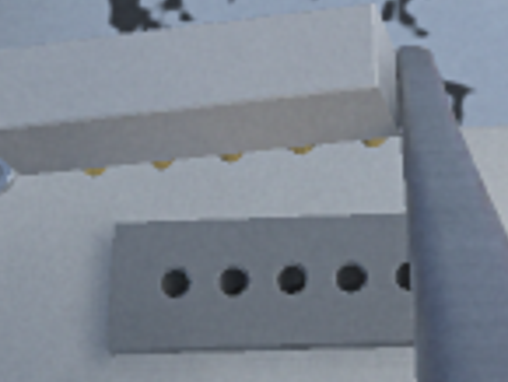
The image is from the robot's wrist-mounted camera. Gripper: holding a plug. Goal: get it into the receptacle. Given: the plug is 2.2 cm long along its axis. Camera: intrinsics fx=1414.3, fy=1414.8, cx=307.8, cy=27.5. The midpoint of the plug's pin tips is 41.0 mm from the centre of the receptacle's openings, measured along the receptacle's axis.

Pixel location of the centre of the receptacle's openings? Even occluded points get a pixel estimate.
(290, 279)

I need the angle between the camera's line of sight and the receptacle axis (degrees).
18

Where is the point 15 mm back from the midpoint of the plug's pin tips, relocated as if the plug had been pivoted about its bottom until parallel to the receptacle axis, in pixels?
(210, 93)

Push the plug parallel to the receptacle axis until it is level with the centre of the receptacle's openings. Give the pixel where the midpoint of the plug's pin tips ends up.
(273, 262)

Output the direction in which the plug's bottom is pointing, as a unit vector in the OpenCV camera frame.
[0.23, 0.44, 0.87]

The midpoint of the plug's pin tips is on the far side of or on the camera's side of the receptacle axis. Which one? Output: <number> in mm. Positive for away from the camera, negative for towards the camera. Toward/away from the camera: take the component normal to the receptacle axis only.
3.0

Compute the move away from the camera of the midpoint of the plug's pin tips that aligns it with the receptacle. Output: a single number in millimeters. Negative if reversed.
-3.0

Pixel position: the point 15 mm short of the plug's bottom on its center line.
(190, 95)
